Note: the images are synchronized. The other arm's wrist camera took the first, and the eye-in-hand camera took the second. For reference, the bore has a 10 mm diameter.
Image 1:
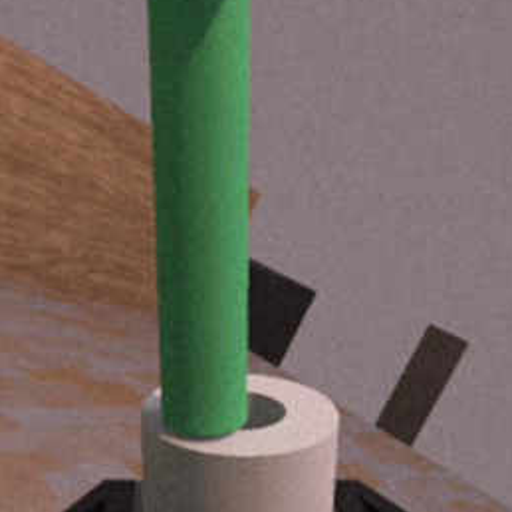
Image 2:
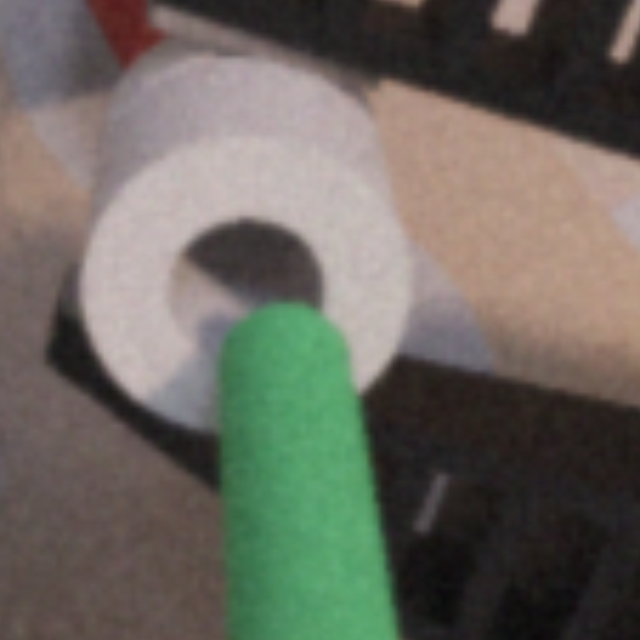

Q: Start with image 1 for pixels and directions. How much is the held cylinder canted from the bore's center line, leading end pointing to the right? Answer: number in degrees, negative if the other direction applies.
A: 1.1
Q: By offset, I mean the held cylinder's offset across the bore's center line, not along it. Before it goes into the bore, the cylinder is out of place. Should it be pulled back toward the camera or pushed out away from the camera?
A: Pushed out
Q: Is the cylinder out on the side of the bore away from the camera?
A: No
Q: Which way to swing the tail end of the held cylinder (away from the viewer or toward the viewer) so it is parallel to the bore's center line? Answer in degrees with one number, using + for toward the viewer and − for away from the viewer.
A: -0.7
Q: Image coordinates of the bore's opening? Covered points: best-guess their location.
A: (238, 409)
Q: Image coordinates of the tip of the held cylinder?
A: (204, 416)
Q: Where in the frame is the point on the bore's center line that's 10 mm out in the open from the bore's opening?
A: (240, 317)
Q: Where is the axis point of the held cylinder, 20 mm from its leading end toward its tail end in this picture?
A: (201, 215)
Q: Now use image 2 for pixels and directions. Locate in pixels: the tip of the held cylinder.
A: (284, 364)
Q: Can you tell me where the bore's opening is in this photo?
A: (246, 291)
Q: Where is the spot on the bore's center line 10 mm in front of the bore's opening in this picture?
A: (251, 366)
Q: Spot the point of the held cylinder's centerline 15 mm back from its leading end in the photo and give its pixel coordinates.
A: (297, 493)
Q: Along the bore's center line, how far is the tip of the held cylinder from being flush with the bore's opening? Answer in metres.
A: 0.0009 m
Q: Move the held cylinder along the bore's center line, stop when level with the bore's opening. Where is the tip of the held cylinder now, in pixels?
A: (283, 357)
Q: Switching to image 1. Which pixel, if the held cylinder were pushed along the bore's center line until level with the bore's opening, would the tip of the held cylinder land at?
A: (204, 424)
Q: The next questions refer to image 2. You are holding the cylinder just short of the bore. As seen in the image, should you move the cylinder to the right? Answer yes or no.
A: No
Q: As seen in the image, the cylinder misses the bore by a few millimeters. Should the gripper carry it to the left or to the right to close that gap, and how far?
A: To the left, 2.0 mm
